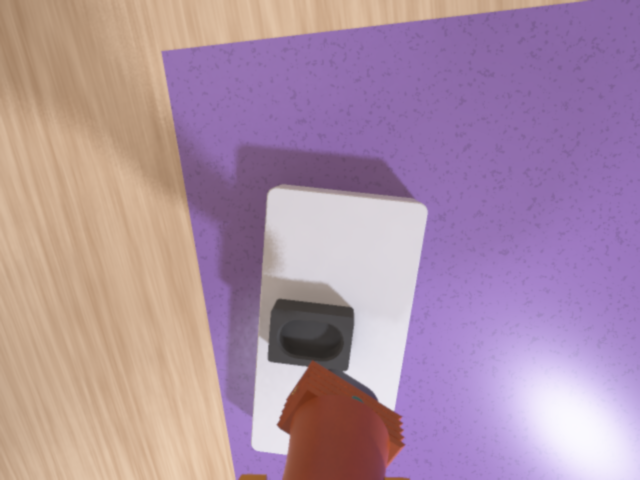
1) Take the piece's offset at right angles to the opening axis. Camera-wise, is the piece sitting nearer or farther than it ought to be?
farther
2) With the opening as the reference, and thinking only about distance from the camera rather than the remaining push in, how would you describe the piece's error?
Further from the camera than the target
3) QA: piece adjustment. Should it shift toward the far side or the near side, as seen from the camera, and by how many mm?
Near side, 4.2 mm
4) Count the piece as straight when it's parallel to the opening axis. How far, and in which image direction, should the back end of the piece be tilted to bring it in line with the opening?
4° to the right
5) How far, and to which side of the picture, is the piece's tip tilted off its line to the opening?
4° to the right
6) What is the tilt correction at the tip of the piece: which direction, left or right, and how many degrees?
Left, 4°
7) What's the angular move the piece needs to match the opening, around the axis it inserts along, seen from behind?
25 degrees counterclockwise
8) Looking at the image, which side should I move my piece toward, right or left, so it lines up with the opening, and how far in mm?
Left, 16.0 mm
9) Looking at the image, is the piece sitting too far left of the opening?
No
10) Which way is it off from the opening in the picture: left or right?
Right
